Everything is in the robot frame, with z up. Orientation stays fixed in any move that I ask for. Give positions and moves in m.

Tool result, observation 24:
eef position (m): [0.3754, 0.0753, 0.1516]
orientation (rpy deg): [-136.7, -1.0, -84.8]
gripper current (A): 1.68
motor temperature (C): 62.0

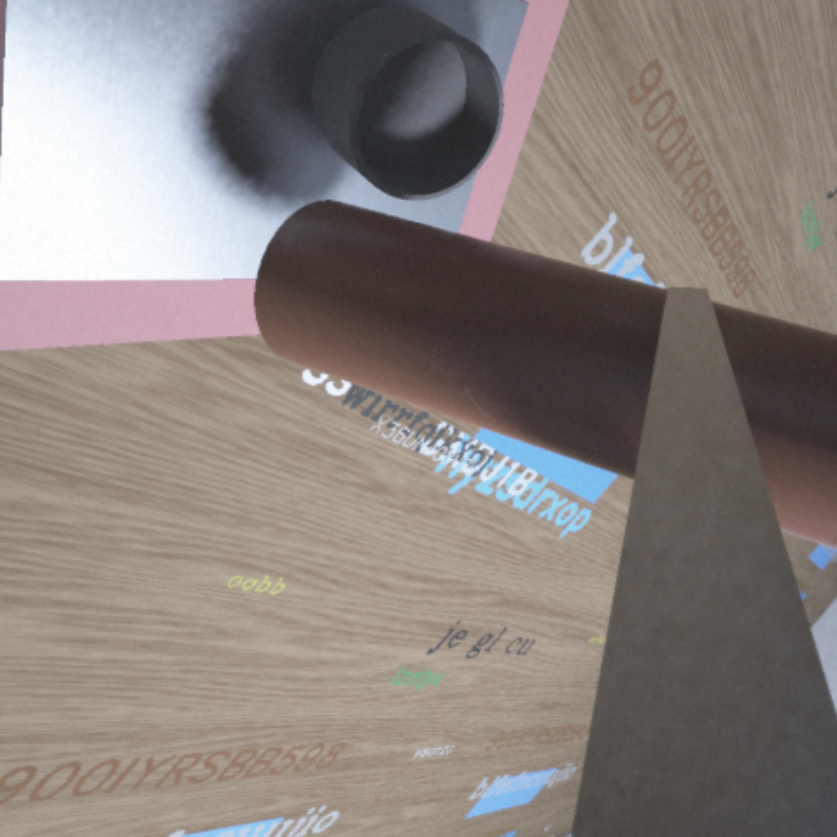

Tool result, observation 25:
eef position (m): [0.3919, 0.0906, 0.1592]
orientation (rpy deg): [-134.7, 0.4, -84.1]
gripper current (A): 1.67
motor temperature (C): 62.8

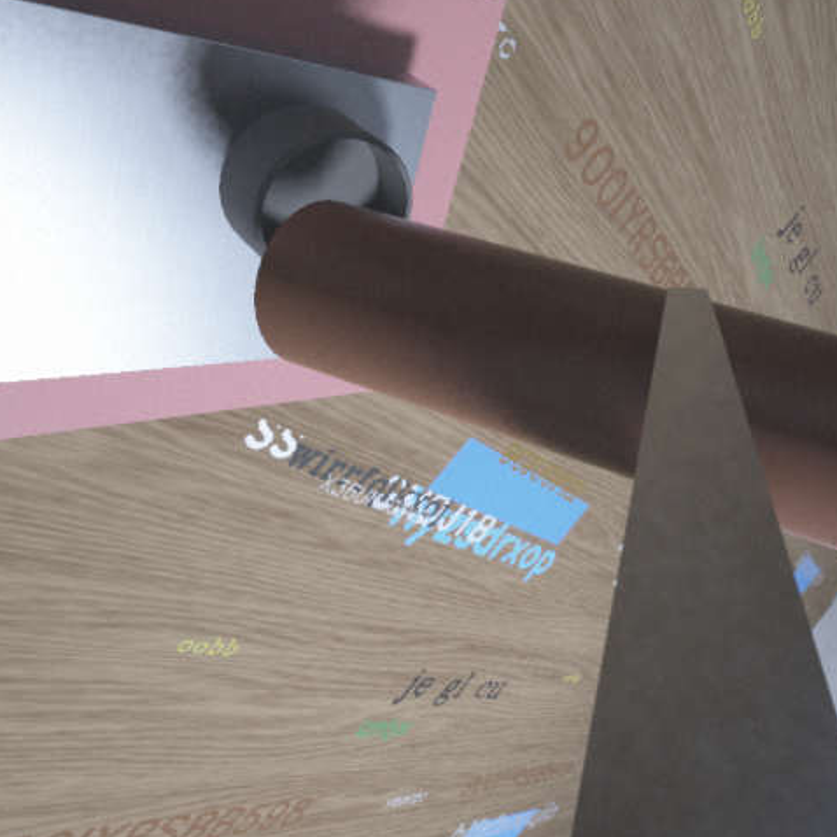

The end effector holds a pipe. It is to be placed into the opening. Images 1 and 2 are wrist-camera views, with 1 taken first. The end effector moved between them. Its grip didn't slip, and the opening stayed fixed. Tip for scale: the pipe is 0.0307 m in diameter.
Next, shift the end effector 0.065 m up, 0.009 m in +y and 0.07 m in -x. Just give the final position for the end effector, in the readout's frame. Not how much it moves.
[0.3219, 0.0996, 0.2242]
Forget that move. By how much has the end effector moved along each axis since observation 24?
[0.0165, 0.0153, 0.0076]
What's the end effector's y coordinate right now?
0.0906
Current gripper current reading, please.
1.67 A
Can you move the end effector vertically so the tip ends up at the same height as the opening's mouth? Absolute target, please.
[0.3919, 0.0906, 0.1425]
